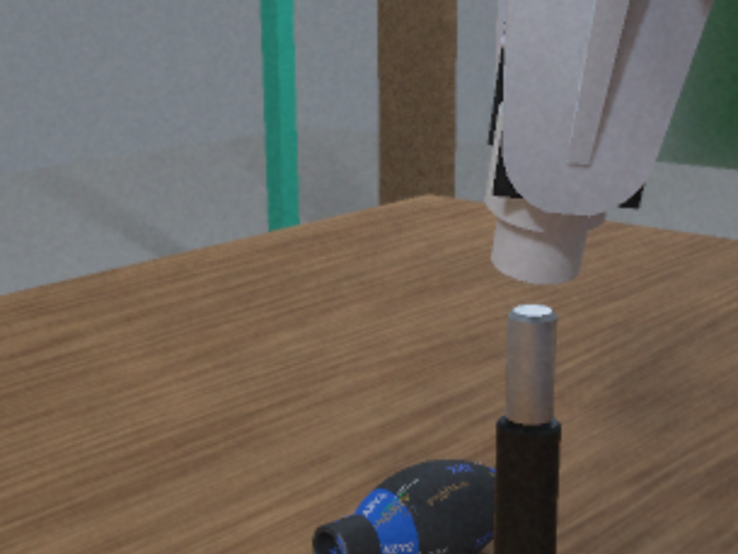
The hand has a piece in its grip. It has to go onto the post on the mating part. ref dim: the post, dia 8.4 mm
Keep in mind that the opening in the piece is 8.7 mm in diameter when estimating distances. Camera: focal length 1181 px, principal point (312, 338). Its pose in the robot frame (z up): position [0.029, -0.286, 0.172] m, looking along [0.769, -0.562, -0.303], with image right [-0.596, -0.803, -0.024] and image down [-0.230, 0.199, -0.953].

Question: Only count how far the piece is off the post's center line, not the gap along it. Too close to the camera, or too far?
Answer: Too close.
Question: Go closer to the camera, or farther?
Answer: Farther.
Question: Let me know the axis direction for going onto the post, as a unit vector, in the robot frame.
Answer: [0.00, 0.00, -1.00]
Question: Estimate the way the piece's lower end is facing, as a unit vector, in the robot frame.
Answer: [0.25, -0.09, -0.96]
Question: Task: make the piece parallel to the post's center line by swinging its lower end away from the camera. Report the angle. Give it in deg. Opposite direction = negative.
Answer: -14
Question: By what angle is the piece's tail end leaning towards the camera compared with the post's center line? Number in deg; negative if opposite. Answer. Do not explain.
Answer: 14
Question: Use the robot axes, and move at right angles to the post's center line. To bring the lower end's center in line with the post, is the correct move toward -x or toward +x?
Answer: +x
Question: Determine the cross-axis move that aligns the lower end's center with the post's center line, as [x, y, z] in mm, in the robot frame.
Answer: [6.6, -6.9, 0.0]
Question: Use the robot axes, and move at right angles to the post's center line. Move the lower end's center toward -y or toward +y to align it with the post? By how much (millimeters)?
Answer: -y, 6.9 mm
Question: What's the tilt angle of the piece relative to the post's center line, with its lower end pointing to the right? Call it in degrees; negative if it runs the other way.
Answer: -7
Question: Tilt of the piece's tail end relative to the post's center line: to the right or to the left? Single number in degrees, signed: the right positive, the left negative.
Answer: 7
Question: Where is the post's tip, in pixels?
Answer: (532, 310)
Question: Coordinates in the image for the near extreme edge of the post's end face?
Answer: (532, 315)
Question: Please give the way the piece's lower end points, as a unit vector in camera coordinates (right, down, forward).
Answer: [-0.06, 0.84, 0.53]
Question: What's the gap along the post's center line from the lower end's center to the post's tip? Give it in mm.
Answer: 10.4 mm
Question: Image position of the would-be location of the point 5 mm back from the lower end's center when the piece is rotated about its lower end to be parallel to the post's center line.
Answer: (536, 233)
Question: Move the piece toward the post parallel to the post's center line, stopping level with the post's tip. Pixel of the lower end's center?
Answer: (533, 326)
